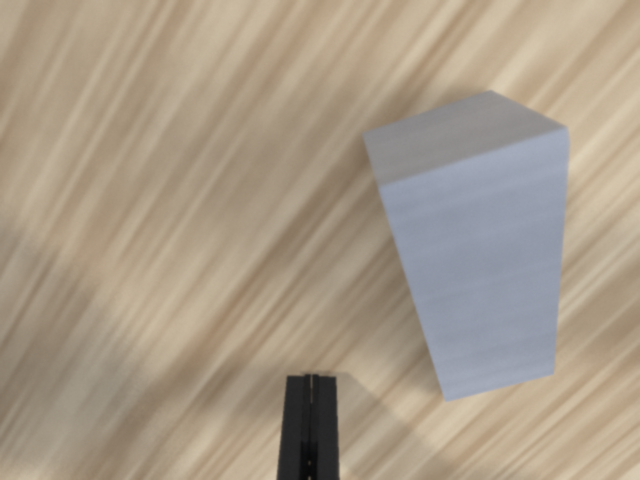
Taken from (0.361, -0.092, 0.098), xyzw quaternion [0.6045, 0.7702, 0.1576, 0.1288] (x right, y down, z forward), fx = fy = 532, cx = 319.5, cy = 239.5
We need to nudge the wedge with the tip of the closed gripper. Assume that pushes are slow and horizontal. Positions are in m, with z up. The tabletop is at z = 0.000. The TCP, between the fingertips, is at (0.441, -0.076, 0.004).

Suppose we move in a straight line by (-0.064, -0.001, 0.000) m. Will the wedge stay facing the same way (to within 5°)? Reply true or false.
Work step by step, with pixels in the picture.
The push goes from (311, 404) to (389, 126).
In the picture, it goes mostly up.
The center of mass is at (468, 245). Projected to the push's height, it's at (459, 230).
The push's line passes left of the center of mass.
Pushing up, left of the center of mass, turns it clockwise.
Answer: false
